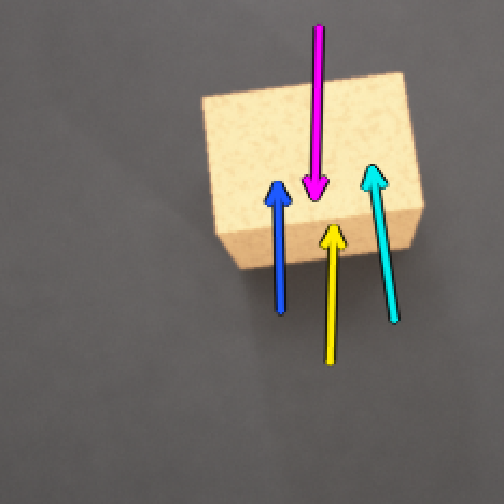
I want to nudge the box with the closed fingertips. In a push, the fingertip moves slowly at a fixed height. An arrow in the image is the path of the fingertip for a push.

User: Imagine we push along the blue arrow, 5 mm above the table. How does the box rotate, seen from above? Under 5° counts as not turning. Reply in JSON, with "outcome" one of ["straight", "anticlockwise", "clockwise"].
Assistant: {"outcome": "clockwise"}
